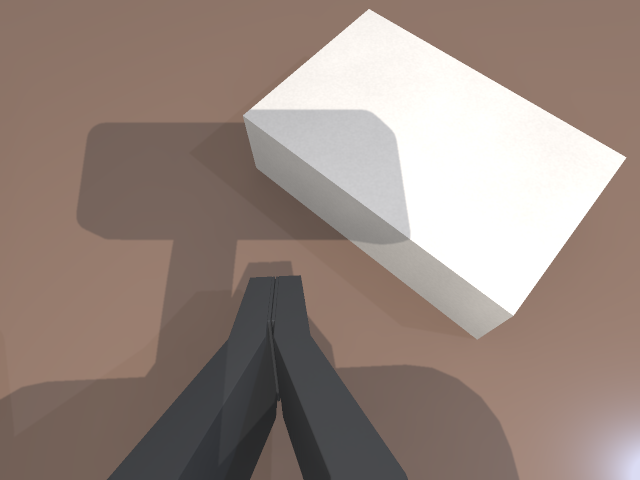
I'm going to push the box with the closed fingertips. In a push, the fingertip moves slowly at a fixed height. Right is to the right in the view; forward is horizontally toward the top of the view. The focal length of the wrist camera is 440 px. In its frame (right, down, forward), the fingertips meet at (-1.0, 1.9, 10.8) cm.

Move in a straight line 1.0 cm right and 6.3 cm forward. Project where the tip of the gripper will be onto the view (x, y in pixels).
(321, 111)

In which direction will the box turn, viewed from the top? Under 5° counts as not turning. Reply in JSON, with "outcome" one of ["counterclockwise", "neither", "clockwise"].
{"outcome": "clockwise"}
